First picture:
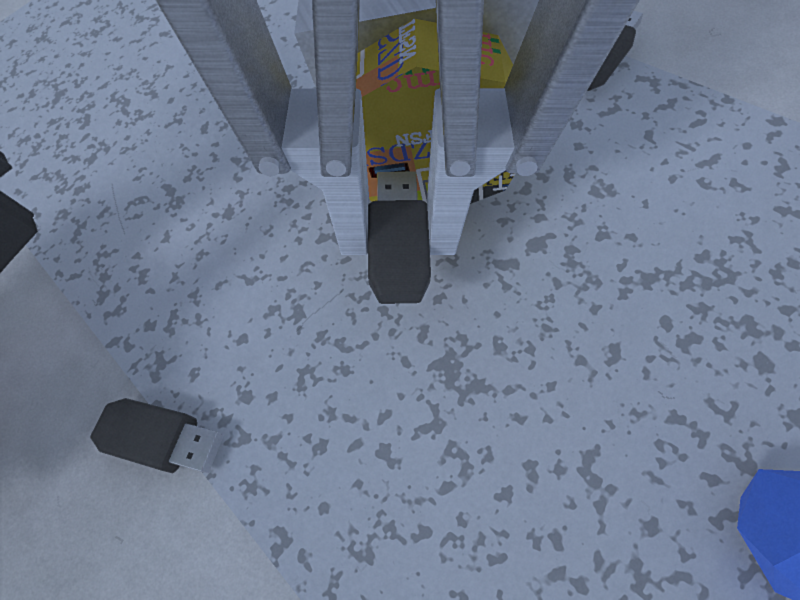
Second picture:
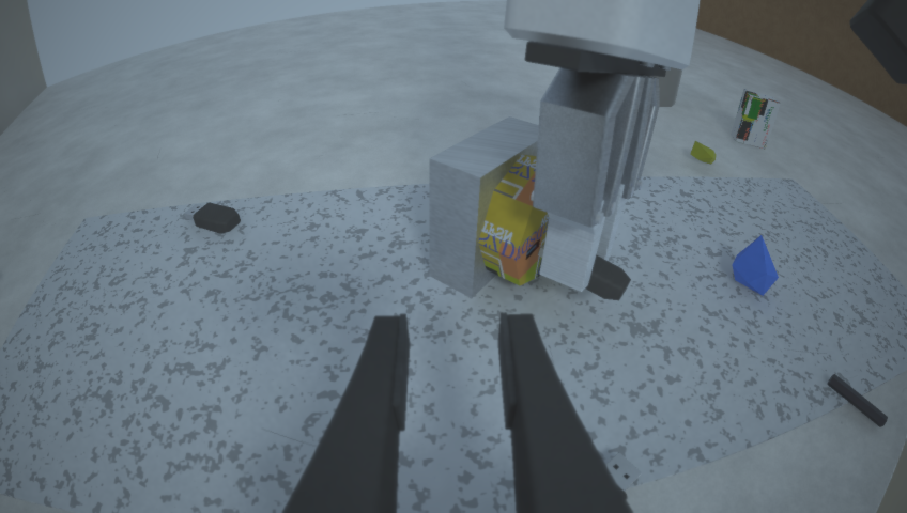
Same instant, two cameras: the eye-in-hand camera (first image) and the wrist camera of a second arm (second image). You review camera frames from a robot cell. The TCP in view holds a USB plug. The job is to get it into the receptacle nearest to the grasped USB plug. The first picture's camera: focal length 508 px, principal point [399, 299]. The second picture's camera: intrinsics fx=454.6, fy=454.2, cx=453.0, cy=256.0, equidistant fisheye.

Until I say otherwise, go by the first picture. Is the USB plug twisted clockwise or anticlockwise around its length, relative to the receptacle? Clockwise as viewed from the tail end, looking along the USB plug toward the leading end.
Clockwise
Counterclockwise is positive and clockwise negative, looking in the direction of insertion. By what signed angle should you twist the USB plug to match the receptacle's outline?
+10°
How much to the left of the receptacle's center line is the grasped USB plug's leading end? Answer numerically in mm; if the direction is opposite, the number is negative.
-2.3
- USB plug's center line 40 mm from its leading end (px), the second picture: [622, 288]
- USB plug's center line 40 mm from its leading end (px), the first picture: [399, 293]
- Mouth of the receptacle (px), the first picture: [389, 170]
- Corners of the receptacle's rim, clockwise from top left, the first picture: [367, 167], [407, 162], [410, 173], [371, 178]
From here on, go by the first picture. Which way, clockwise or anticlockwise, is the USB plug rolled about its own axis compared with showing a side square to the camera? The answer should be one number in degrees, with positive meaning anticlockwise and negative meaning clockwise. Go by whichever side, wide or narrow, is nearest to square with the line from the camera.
-1
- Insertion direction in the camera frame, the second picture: [-0.80, -0.40, 0.45]
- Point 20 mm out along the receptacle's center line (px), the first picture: [389, 221]
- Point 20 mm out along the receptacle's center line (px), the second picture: [572, 266]
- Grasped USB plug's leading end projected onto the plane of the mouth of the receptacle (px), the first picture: [396, 165]
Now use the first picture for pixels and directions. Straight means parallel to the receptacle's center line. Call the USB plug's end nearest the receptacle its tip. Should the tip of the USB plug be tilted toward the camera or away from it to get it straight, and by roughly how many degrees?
Away from the camera, 4°
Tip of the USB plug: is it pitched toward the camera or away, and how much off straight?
Toward, 4°
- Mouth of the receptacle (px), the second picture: [533, 249]
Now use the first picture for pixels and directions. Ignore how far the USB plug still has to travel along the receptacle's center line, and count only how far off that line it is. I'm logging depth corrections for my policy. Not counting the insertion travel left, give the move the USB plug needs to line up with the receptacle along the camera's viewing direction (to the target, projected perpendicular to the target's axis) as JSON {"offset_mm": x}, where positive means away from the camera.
{"offset_mm": 2.2}
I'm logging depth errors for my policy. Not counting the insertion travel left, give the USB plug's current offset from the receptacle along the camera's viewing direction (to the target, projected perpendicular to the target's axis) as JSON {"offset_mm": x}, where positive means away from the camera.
{"offset_mm": -2.2}
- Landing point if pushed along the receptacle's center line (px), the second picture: [536, 243]
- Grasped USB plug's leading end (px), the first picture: [396, 175]
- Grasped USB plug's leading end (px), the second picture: [544, 246]
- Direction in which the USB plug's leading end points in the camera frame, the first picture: [-0.02, -0.92, 0.39]
